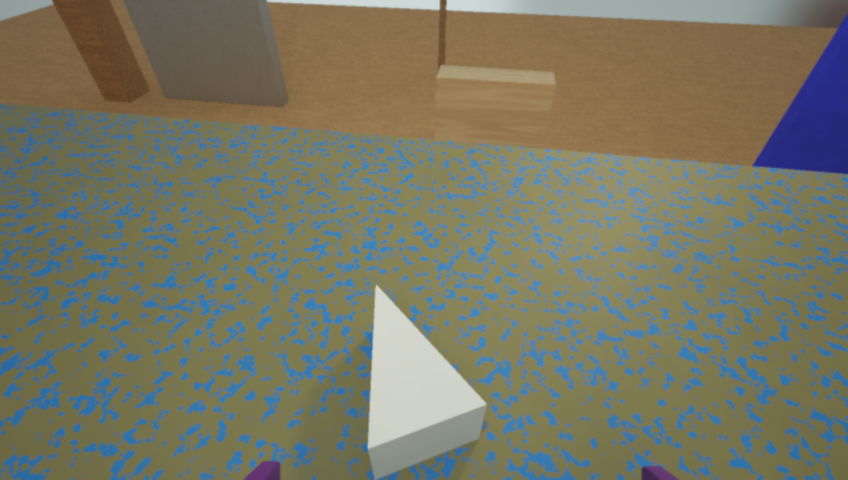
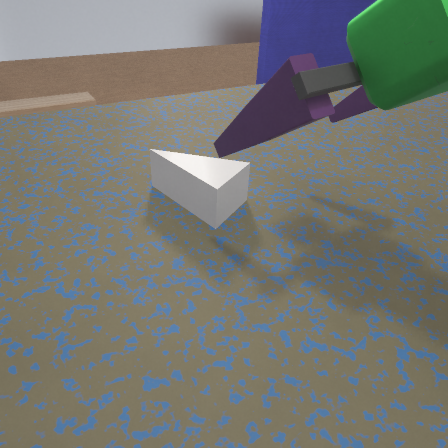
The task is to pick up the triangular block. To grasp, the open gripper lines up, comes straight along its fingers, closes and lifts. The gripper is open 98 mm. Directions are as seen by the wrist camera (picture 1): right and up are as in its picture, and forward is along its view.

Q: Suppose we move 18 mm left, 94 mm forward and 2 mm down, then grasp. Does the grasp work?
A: Yes

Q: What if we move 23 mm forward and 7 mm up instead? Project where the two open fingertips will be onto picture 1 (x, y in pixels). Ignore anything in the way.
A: (304, 415) and (604, 419)
